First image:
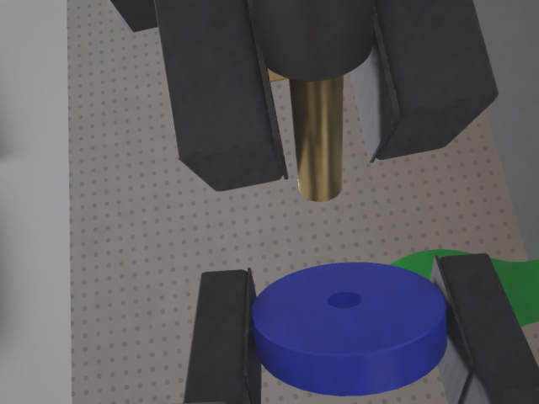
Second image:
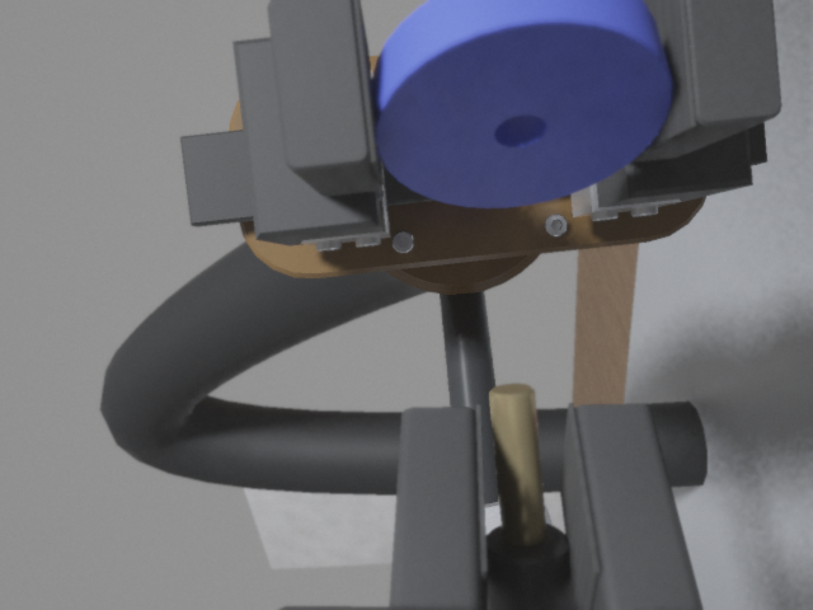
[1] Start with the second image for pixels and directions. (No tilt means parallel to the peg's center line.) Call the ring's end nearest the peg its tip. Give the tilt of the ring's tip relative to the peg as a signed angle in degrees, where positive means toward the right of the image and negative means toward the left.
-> +3°
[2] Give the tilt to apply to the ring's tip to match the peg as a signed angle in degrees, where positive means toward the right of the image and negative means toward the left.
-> -3°
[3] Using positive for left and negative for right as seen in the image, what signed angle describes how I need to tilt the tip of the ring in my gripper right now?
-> 3°
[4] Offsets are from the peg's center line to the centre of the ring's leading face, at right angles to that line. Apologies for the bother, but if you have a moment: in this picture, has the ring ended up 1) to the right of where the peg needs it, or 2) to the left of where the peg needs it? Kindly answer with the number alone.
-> 1
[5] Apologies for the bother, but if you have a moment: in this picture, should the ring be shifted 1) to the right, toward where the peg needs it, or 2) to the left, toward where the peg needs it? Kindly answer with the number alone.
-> 2
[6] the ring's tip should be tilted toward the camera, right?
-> no
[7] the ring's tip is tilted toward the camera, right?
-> yes
